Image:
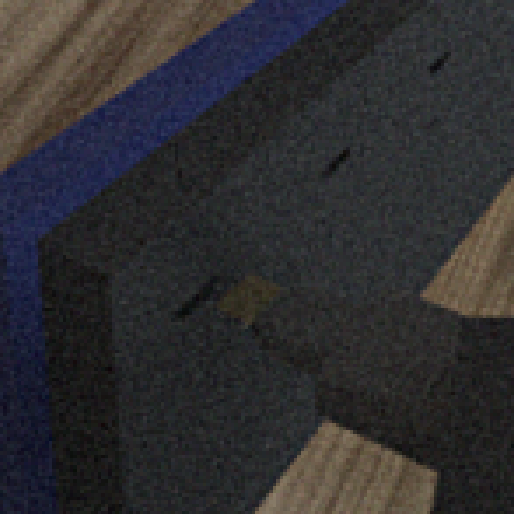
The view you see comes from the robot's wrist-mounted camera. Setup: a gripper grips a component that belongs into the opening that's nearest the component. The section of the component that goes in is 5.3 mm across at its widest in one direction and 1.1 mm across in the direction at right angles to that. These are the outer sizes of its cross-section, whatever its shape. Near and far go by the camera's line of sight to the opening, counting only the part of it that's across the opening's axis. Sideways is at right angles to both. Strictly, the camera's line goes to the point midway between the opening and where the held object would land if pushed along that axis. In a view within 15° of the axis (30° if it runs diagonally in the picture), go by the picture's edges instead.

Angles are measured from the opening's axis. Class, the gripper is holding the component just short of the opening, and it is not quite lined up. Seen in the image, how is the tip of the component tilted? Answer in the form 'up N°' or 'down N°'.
down 2°
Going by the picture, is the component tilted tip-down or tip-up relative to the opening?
tip-down
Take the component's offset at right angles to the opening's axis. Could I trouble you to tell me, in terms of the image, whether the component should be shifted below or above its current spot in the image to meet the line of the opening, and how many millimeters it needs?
Below, 1.8 mm
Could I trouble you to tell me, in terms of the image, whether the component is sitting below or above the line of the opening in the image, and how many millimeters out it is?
Above, 1.8 mm
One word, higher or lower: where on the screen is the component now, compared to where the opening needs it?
higher
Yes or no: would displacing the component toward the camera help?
Yes
